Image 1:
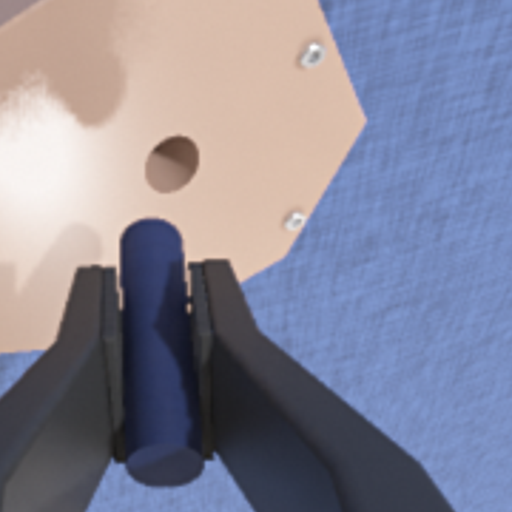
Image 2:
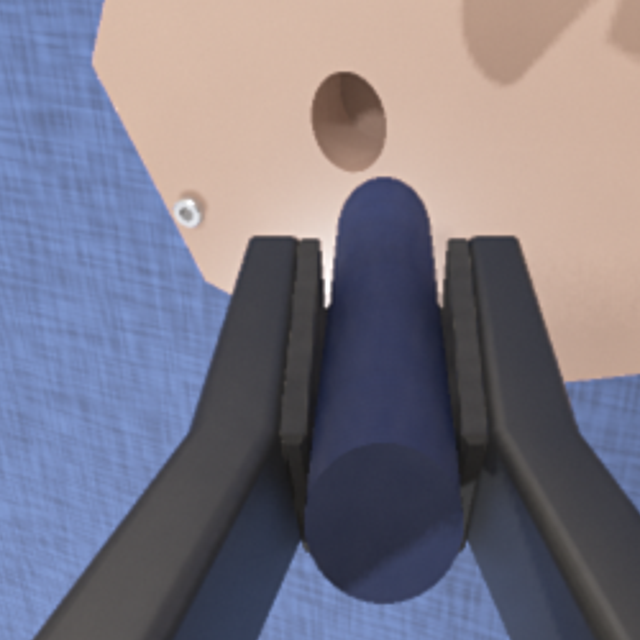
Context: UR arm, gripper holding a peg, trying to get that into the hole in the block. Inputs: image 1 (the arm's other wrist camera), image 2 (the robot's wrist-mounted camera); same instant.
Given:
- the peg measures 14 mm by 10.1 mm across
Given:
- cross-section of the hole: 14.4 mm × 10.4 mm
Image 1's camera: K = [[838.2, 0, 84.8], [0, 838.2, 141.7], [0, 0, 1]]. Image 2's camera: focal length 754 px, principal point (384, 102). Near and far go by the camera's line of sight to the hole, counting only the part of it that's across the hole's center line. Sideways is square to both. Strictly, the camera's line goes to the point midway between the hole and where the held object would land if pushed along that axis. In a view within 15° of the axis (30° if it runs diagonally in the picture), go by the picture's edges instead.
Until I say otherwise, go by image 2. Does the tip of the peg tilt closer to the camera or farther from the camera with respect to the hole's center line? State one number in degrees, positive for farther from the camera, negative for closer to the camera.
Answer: +11
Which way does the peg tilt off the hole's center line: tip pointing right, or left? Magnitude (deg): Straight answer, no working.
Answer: 14 degrees left
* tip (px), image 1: (151, 245)
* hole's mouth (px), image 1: (172, 165)
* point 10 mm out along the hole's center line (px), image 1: (193, 205)
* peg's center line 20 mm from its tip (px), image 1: (158, 360)
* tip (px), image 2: (383, 235)
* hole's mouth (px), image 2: (348, 123)
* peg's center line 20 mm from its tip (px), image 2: (383, 364)
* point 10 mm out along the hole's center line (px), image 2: (319, 156)
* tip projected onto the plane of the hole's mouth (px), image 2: (426, 159)
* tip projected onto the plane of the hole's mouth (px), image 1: (114, 166)
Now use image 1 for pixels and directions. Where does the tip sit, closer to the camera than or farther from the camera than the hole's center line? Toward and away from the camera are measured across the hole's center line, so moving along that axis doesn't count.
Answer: closer
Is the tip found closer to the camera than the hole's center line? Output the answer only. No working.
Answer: yes
